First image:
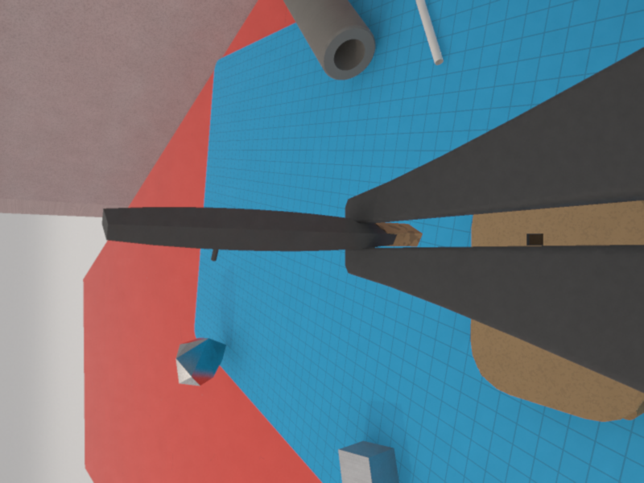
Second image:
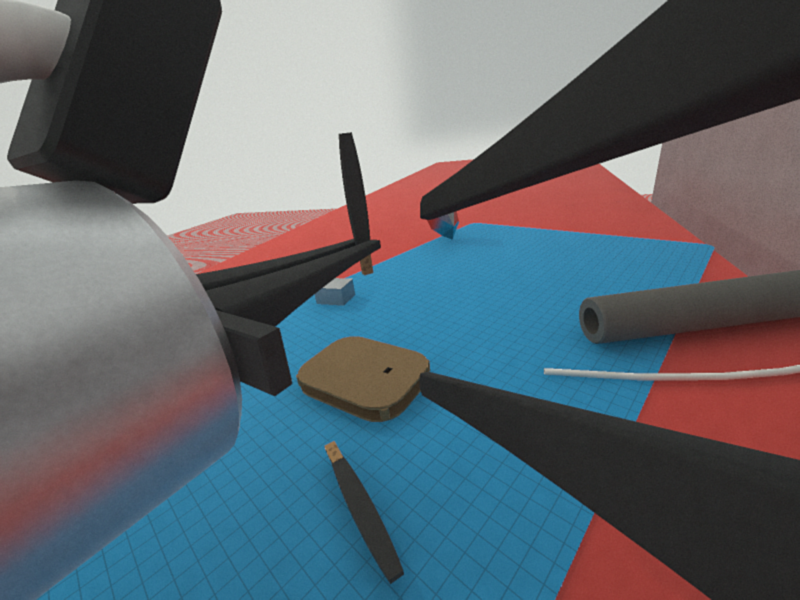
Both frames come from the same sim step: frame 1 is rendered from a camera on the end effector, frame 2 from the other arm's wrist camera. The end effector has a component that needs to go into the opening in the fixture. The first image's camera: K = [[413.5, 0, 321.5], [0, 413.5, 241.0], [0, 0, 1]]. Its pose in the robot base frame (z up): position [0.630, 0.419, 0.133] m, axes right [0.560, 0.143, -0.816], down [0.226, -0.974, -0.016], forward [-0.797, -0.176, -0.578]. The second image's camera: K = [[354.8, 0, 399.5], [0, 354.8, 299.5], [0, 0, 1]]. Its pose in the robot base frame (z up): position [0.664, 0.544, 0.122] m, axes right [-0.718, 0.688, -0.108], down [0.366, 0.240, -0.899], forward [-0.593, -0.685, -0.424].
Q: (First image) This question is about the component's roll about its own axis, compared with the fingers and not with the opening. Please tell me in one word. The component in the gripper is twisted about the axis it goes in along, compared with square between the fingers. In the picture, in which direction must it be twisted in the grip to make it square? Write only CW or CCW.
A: CCW
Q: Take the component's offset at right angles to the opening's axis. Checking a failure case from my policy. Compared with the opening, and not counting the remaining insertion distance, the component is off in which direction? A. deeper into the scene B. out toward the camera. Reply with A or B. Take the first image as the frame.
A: B
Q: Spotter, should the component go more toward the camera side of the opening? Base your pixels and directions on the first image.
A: No
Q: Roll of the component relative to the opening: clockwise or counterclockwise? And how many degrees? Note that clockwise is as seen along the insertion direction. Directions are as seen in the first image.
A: clockwise, 29 degrees
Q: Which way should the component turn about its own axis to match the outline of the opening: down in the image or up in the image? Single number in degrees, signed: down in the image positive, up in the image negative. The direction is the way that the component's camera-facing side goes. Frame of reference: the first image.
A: -29
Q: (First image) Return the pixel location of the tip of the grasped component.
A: (413, 235)
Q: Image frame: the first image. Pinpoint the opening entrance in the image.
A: (534, 239)
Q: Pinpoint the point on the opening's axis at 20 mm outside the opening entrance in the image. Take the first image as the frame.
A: (500, 238)
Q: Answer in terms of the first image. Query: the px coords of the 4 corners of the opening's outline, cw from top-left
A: (526, 233), (543, 233), (543, 245), (526, 245)
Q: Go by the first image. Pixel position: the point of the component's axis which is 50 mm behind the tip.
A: (204, 227)
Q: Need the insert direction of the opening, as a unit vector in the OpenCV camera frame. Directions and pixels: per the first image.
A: [0.82, 0.02, 0.58]
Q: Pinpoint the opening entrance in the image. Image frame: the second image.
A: (387, 370)
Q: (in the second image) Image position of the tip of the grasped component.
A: (367, 273)
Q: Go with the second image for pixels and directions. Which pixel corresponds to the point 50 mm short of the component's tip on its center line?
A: (350, 169)
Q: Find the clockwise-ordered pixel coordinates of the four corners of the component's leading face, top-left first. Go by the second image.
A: (361, 273), (370, 271), (373, 273), (364, 275)
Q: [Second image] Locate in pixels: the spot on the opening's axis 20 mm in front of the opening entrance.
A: (383, 341)
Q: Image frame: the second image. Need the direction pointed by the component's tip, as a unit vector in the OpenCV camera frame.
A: [0.11, 0.90, 0.43]
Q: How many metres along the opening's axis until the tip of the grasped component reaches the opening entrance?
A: 0.0628 m
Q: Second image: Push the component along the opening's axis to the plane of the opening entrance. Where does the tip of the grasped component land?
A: (383, 374)
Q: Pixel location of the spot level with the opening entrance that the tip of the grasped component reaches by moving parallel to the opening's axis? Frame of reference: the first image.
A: (547, 239)
